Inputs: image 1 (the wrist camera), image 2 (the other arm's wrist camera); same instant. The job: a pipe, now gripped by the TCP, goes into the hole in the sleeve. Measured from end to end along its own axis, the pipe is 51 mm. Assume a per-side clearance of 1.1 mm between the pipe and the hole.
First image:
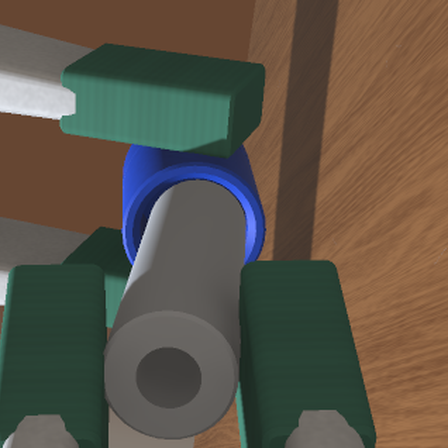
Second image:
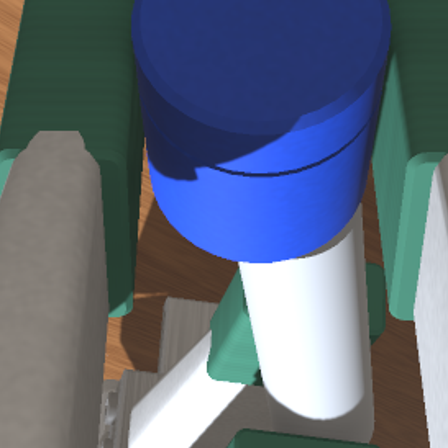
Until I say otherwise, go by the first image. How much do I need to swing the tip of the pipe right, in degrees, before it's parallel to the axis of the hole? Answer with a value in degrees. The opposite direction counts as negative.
-5

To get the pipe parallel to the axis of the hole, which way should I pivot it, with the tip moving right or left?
left

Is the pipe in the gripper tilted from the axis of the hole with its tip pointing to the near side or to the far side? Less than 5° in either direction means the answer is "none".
far side

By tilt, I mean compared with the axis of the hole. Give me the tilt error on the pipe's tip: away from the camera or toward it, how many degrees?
Away from the camera, 7°

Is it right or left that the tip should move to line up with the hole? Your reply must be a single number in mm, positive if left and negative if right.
0.5

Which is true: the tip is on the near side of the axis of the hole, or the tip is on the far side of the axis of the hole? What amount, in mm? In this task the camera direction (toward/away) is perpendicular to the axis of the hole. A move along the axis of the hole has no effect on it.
3.3 mm to the near side

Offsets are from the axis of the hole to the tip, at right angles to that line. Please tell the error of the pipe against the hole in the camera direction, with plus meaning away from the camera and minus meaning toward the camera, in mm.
-3.3 mm
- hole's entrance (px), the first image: (194, 232)
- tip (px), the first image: (197, 227)
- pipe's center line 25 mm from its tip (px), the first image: (185, 288)
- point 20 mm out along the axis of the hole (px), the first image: (202, 293)
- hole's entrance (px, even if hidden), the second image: (258, 164)
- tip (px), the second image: (293, 200)
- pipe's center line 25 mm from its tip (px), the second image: (310, 324)
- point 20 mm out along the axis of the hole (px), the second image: (256, 255)
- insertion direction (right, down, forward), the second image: [-0.03, -0.51, -0.86]
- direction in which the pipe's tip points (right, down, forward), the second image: [-0.12, -0.60, -0.79]
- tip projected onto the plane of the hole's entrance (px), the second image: (296, 166)
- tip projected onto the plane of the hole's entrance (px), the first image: (194, 208)
